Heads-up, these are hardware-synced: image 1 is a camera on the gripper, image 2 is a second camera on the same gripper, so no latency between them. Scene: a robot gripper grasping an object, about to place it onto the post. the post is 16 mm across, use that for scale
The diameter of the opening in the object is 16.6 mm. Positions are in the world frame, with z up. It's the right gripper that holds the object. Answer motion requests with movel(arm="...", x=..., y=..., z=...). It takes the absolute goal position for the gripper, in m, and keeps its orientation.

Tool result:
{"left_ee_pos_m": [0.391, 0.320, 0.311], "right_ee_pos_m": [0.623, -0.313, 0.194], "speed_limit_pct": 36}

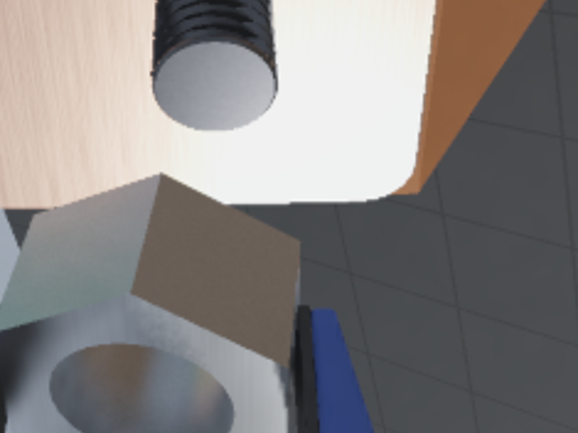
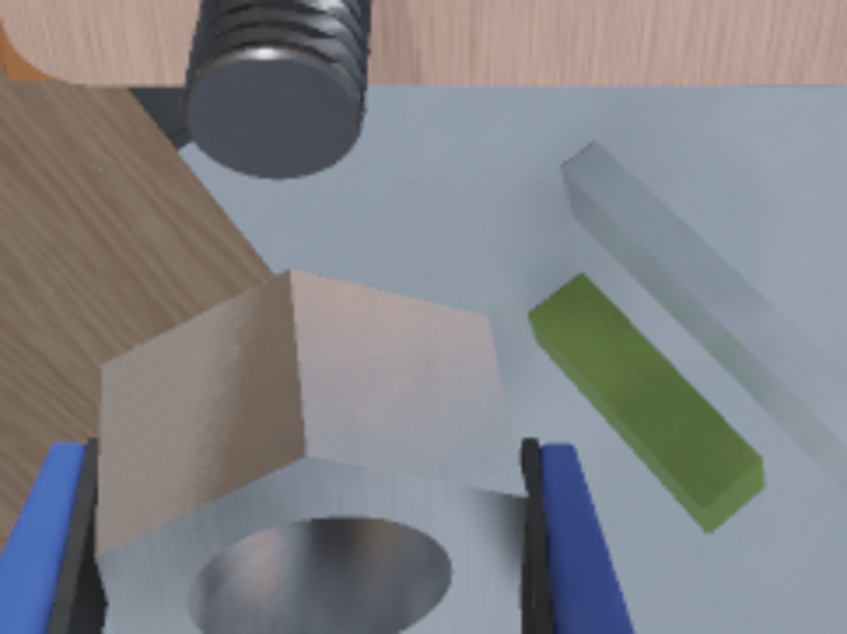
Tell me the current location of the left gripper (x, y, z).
[0.391, 0.320, 0.311]
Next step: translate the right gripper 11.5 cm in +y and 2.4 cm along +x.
movel(arm="right", x=0.647, y=-0.198, z=0.194)
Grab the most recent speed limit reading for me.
36%
